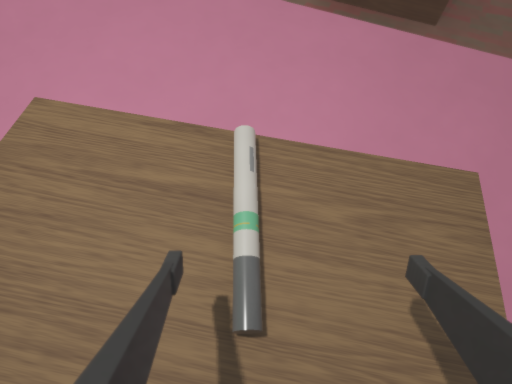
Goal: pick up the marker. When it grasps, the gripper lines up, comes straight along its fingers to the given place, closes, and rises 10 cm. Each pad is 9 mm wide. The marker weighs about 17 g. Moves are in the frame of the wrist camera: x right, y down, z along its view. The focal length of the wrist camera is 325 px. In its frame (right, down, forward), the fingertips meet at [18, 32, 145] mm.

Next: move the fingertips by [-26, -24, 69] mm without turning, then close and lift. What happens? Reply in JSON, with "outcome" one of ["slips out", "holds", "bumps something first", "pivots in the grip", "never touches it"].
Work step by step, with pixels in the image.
Open fingertips: [167, 202] and [319, 206]
Their height above the table: 9 mm
Way in: clear.
The fingers overlap it by 16 mm from their tips.
Width at the pads: 15 mm
Once gripped, the pads press on it head-on.
Weight: about 17 g
Center of mass: [245, 215]
The pads can hold that.
Answer: {"outcome": "holds"}

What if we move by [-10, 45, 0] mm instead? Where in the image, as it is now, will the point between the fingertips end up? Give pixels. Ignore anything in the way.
[274, 364]
